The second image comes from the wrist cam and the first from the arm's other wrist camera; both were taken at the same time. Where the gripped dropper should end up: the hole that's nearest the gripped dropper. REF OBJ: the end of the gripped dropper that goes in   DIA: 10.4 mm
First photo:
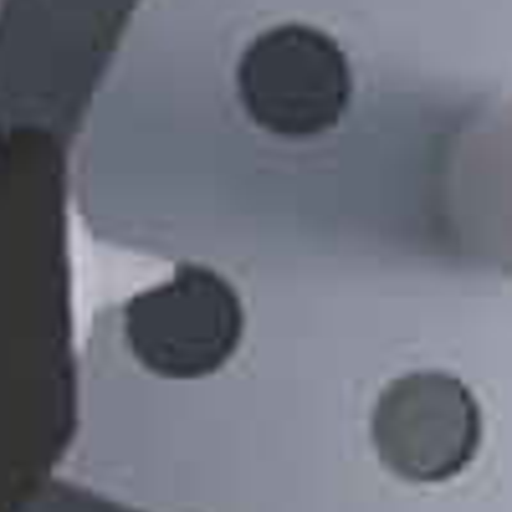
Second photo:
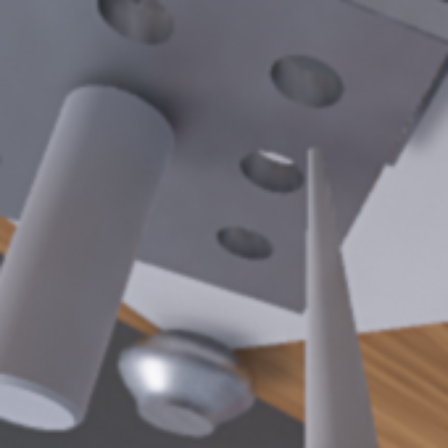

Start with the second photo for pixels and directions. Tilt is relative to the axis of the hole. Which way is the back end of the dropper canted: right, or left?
It's canted right.
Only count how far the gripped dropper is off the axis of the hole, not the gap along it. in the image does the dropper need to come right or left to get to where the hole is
left
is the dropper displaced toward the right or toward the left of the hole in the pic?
toward the right
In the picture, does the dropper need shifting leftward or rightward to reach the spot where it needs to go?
It needs shifting leftward.
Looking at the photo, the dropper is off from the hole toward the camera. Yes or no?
No
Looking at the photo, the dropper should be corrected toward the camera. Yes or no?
Yes
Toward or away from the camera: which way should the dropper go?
Toward the camera
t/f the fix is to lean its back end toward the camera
false
